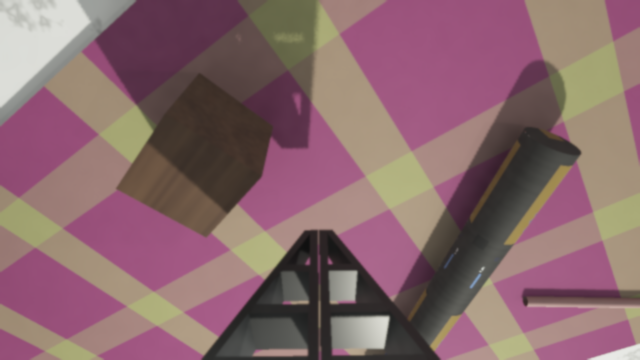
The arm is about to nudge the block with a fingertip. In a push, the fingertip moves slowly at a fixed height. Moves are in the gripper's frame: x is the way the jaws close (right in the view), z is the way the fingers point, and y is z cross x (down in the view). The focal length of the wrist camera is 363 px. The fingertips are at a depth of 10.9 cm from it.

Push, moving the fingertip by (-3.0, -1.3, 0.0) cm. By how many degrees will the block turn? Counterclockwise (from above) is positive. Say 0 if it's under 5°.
-30

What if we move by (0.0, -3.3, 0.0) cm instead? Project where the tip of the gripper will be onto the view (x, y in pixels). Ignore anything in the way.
(317, 141)

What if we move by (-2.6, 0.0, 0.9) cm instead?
(237, 221)

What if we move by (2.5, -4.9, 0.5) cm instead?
(423, 71)

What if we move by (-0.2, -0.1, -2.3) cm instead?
(312, 300)

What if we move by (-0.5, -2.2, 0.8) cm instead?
(300, 164)

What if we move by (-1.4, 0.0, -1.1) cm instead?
(269, 270)

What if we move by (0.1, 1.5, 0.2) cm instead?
(323, 271)
